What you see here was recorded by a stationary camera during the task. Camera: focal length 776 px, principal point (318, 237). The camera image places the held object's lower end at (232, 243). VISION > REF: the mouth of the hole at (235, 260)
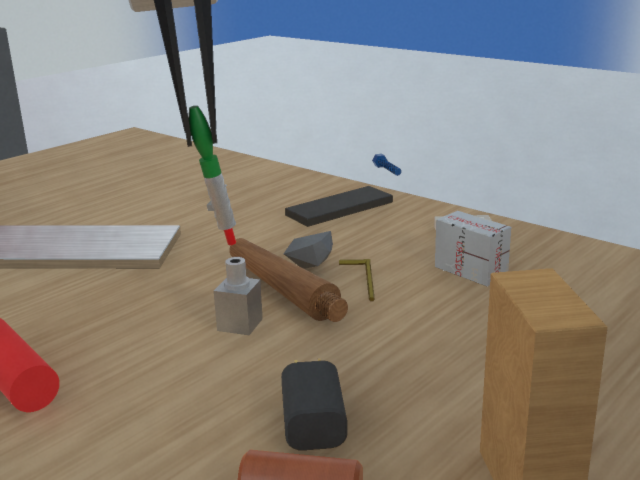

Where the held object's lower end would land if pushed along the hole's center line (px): (233, 260)
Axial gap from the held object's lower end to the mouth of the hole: 11 mm

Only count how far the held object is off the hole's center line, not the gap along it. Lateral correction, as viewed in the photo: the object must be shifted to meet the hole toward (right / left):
Right

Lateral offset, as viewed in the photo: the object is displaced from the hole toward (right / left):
Left

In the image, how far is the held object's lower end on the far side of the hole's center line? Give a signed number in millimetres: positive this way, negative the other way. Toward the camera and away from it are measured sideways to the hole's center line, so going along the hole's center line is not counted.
1

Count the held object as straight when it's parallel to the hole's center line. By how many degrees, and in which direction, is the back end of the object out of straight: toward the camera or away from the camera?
4°, toward the camera

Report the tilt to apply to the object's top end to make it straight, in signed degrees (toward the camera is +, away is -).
-4°

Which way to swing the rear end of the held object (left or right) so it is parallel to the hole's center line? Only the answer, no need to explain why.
Right
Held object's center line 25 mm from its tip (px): (221, 206)
